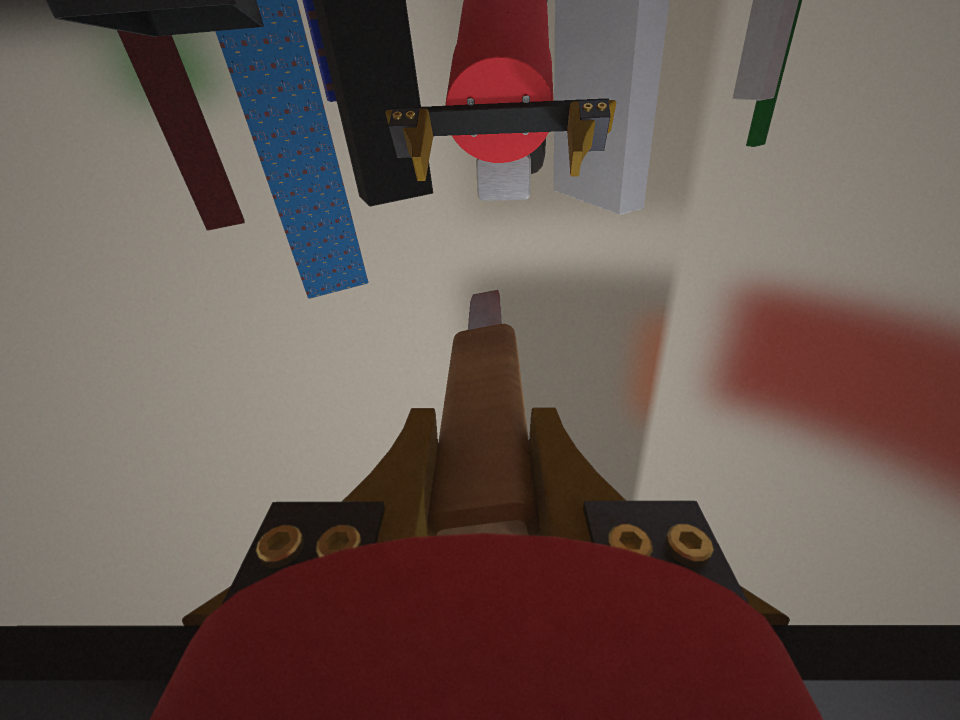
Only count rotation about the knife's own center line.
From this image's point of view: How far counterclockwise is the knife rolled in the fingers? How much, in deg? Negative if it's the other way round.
11.5

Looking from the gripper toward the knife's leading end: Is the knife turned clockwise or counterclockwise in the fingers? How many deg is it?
counterclockwise, 11.5°

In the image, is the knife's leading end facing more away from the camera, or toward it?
away

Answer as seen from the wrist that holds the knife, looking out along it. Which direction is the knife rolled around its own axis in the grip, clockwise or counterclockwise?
counterclockwise

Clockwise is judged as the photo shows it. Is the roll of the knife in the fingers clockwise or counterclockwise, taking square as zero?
counterclockwise
